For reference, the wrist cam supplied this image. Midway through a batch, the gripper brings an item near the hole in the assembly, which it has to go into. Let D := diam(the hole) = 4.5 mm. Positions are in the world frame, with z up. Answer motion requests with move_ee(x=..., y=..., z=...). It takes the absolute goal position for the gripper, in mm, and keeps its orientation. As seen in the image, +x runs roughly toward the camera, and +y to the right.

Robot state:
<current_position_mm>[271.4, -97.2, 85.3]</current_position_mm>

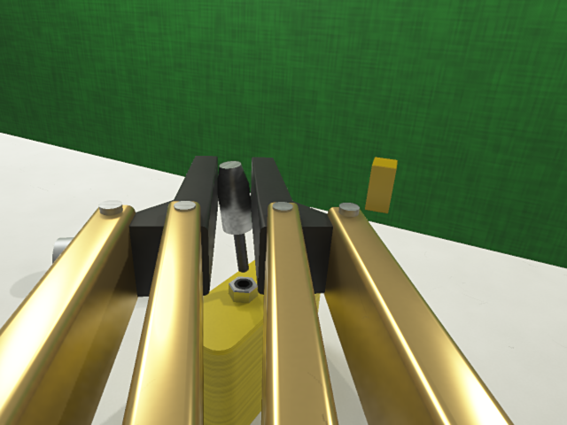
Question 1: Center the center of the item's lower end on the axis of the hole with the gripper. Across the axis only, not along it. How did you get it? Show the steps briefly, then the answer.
Now at [271.4, -97.2, 85.3]
Move by [4.1, 0.5, 0.0]
x: 271.4 + 4.1 = 275.5
y: -97.2 + 0.5 = -96.7
z: 85.3 + 0.0 = 85.3
Final answer: move_ee(x=275.5, y=-96.7, z=85.3)
